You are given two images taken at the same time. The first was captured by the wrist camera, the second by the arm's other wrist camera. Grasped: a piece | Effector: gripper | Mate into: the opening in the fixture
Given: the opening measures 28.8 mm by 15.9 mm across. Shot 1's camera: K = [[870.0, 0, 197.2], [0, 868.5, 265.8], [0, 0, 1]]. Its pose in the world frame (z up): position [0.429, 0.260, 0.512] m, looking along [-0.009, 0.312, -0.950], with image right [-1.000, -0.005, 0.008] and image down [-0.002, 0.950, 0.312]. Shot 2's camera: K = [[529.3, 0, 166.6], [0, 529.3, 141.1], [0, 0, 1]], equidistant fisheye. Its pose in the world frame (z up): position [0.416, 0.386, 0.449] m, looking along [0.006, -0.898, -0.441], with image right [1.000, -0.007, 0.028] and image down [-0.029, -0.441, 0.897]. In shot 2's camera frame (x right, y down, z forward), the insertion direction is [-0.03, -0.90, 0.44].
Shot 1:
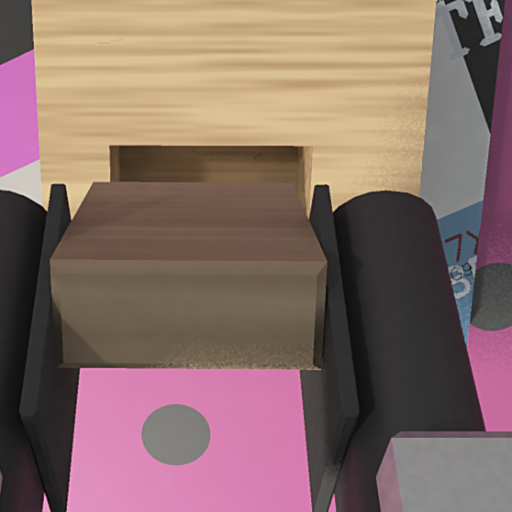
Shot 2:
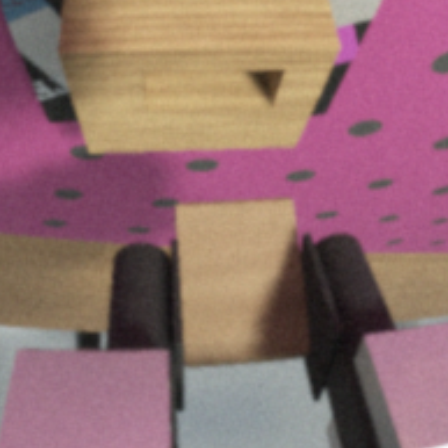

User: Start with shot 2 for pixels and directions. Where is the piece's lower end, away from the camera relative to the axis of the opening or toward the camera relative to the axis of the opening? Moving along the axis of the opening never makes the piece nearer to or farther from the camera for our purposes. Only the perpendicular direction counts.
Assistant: away
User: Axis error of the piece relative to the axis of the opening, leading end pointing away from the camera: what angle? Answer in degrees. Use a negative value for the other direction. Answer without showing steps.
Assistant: 0
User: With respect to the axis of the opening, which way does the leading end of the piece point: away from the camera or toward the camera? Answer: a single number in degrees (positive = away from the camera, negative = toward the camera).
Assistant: 0
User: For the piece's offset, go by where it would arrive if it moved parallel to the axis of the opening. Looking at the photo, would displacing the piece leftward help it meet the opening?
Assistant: Yes
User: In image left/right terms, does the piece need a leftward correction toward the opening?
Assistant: Yes
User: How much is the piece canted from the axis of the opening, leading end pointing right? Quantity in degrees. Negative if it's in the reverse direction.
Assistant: -1
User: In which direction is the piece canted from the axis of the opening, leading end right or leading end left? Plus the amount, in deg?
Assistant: left, 1 degree
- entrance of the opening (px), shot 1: (210, 200)
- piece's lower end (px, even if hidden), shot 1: (192, 221)
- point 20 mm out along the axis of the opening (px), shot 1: (214, 239)
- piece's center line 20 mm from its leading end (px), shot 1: (190, 277)
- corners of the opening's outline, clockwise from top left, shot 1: (109, 145), (312, 145), (307, 252), (112, 252)
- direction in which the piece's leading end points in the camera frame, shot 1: [0.01, -0.31, 0.95]
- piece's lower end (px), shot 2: (232, 206)
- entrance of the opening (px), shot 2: (212, 91)
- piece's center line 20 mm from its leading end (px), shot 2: (240, 306)
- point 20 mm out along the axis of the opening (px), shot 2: (218, 179)
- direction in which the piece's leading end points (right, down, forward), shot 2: [-0.04, -0.90, 0.44]
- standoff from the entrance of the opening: 24.6 mm
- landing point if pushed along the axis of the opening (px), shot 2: (223, 99)
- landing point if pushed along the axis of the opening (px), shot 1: (192, 176)
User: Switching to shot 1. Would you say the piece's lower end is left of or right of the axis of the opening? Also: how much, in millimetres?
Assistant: left, 2.6 mm
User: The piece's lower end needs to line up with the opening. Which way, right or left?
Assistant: right
